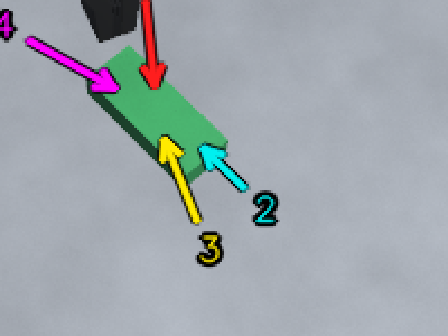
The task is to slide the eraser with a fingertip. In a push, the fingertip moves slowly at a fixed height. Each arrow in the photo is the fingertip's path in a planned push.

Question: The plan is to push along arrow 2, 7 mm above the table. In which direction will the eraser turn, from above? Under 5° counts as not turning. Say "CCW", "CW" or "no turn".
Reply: no turn
